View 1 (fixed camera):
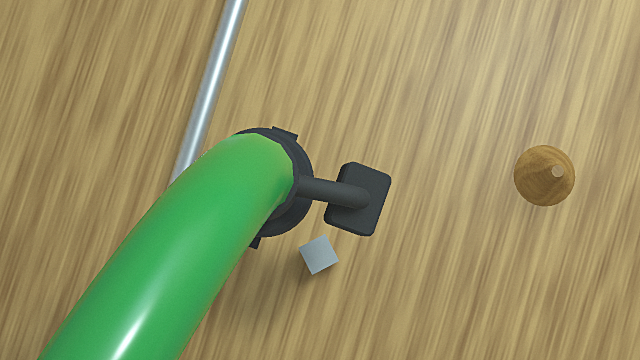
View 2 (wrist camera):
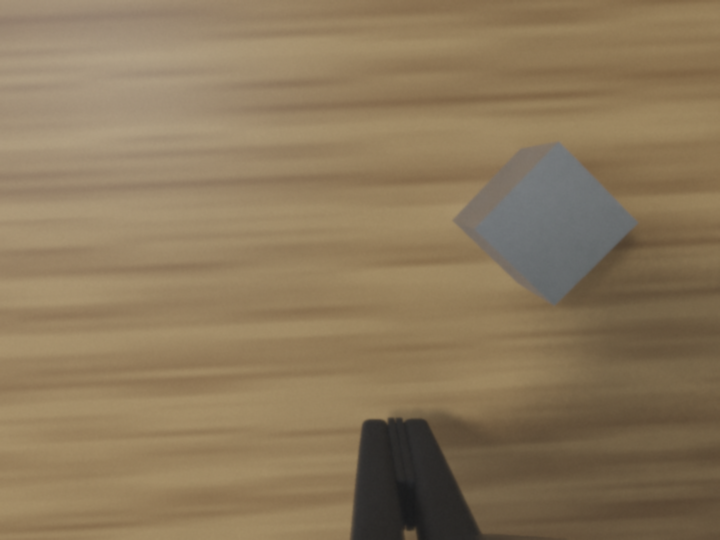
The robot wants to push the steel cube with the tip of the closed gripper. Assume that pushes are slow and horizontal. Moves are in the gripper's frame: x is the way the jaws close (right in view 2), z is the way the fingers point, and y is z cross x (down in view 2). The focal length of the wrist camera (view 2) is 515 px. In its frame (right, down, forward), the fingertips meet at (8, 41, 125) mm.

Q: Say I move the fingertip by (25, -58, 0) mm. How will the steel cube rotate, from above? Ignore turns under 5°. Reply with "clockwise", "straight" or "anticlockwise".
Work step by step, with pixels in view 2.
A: The push goes from (394, 438) to (509, 195).
In view 2, it goes mostly up.
The center of mass is at (535, 221). Projected to the push's height, it's at (539, 222).
The push's line passes left of the center of mass.
Pushing up, left of the center of mass, turns it clockwise.
Answer: clockwise

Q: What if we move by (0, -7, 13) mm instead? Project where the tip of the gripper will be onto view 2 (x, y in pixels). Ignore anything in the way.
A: (390, 388)
